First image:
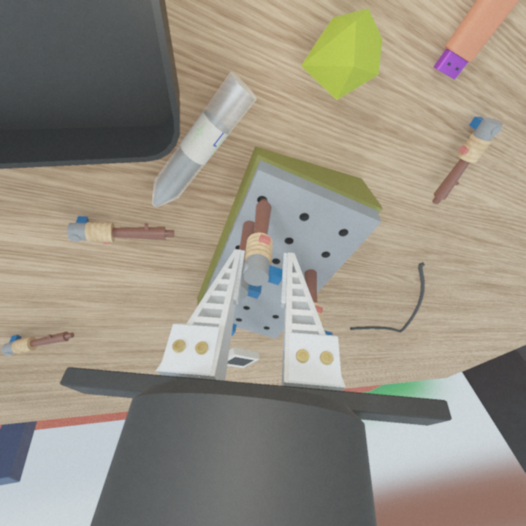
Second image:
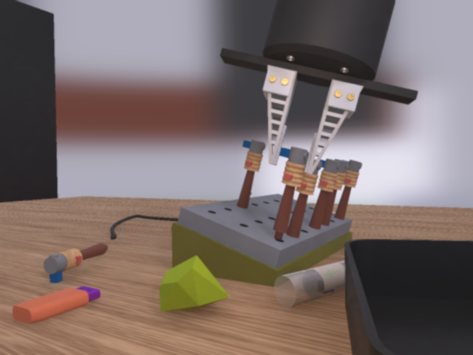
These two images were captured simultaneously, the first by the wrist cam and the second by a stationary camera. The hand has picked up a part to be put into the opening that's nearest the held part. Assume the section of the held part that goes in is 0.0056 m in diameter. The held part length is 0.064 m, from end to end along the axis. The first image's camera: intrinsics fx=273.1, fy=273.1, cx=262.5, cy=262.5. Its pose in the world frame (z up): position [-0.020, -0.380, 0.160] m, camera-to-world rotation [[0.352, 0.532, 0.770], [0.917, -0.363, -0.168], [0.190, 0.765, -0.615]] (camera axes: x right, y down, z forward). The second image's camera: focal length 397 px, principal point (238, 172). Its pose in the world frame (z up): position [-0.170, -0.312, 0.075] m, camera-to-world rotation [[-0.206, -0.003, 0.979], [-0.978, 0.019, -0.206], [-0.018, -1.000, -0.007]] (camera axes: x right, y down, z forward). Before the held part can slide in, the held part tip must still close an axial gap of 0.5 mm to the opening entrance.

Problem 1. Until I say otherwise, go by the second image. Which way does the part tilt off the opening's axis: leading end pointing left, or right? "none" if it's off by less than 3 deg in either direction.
none

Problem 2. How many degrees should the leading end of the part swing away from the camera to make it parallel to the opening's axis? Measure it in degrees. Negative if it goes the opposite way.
0

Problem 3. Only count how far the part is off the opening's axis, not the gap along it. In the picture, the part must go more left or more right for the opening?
More right

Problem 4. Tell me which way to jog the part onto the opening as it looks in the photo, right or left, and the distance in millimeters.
Right, 1.3 millimeters

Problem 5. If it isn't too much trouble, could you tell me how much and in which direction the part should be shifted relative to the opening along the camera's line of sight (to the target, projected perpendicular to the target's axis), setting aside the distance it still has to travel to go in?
1.4 mm toward the camera

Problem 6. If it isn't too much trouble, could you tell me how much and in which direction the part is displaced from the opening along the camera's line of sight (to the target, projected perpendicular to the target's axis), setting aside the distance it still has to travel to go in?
1.4 mm away from the camera
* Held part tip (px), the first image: (264, 202)
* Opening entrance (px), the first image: (262, 200)
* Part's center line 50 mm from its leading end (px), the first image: (258, 257)
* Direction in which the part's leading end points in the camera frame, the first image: [0.06, -0.70, 0.71]
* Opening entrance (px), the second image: (279, 240)
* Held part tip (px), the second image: (277, 238)
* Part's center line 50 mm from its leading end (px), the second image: (294, 168)
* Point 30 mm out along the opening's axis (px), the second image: (290, 198)
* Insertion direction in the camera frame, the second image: [-0.23, 0.96, 0.16]
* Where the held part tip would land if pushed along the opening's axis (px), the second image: (277, 239)
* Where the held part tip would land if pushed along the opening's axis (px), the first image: (264, 202)

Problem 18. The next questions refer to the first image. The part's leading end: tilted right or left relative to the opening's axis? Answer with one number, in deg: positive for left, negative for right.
+1
